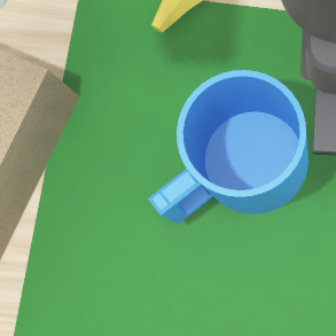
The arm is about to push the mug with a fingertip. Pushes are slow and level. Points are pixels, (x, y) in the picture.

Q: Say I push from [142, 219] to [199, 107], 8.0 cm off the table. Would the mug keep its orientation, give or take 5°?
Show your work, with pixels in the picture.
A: In the picture, it goes mostly up.
The center of mass is at [241, 155]. Projected to the push's height, it's at [233, 142].
The push's line passes left of the center of mass.
Pushing up, left of the center of mass, turns it clockwise.
Answer: No.
